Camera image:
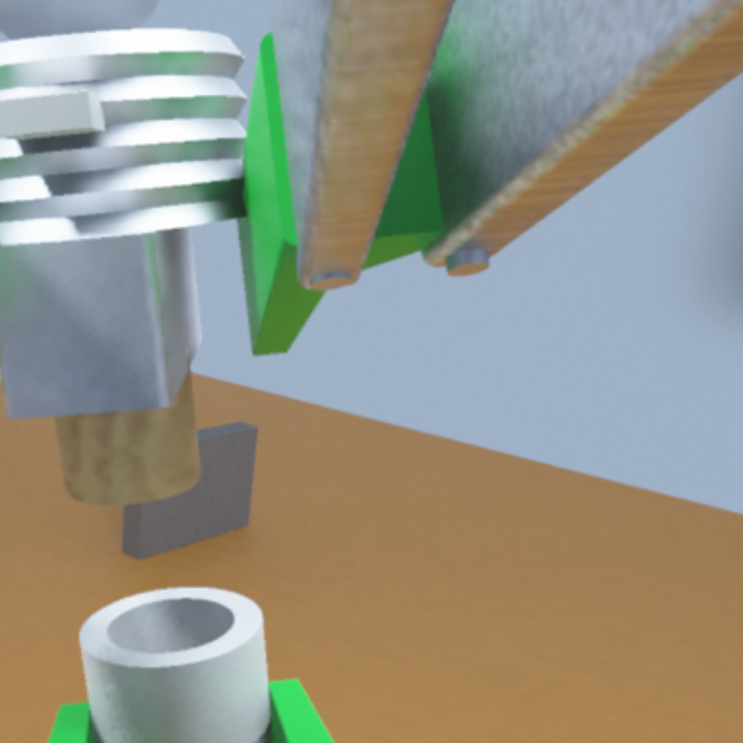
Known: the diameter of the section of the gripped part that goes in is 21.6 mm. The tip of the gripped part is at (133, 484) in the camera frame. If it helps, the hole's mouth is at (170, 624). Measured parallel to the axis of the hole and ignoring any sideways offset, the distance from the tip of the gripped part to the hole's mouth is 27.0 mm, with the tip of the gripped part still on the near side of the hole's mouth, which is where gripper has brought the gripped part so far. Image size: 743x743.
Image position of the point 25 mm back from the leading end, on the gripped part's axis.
(113, 325)
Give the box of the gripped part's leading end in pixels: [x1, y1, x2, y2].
[69, 466, 198, 505]
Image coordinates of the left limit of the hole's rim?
(106, 632)
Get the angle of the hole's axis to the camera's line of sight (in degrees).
65.5
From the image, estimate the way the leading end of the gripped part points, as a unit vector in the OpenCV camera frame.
[0.09, 0.94, 0.34]
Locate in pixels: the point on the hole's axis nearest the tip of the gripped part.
(153, 473)
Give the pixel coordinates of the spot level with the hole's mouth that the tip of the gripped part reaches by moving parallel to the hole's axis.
(153, 638)
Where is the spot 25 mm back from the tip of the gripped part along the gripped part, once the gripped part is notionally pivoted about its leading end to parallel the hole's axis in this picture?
(113, 325)
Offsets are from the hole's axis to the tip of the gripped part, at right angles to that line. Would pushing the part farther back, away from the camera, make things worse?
No
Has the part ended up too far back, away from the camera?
No
